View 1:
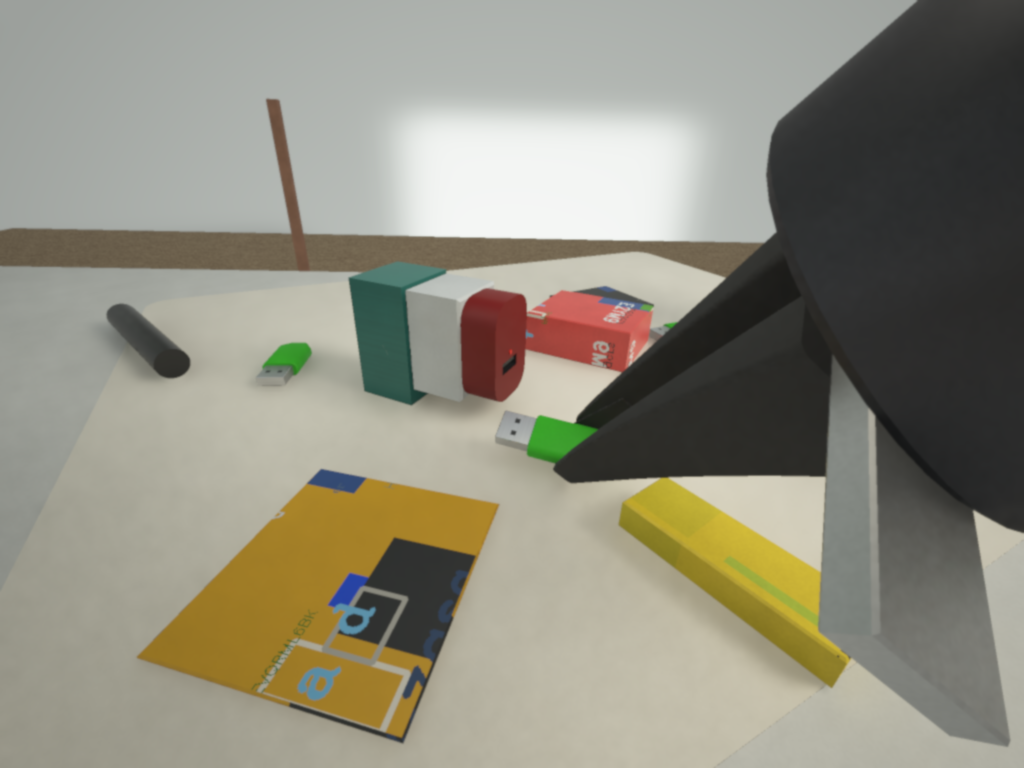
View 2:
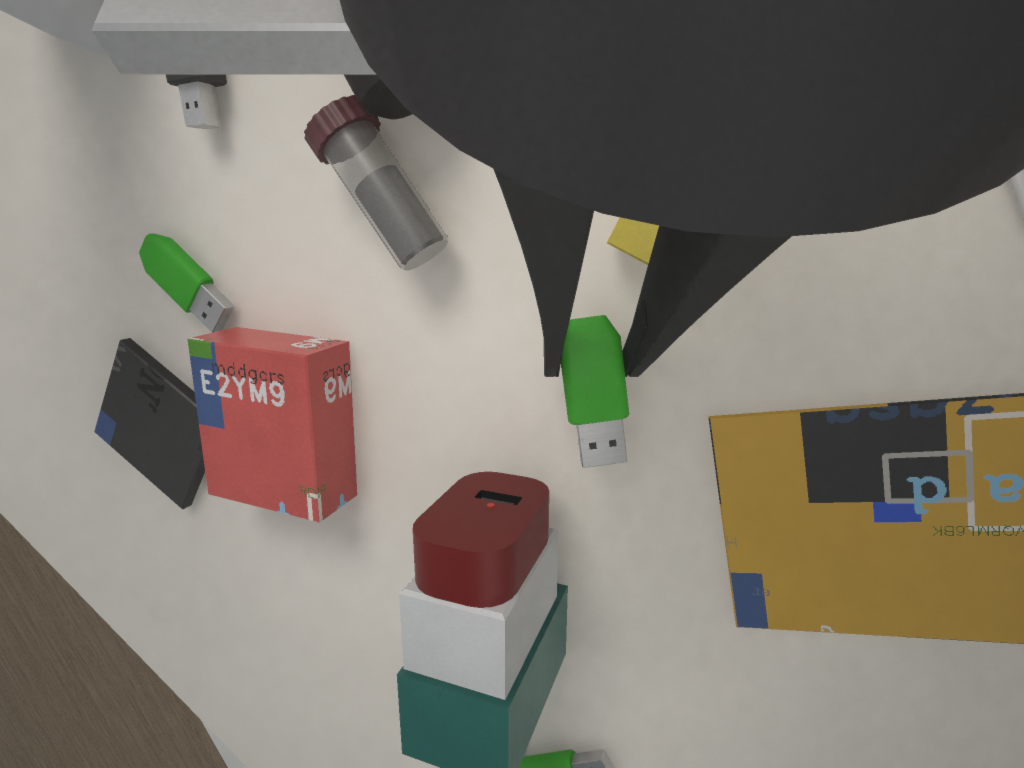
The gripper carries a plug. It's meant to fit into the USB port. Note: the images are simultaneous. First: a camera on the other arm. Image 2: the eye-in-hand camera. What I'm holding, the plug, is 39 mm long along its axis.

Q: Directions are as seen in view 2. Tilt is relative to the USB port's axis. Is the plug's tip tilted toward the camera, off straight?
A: Yes.

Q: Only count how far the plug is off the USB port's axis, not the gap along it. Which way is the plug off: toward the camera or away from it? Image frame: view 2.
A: Away from the camera, 3.3 mm.

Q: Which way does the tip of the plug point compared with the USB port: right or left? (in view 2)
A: Right

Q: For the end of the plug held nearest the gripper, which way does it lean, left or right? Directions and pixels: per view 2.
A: left

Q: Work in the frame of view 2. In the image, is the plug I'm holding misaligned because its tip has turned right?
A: Yes

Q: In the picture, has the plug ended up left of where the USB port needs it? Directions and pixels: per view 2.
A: No
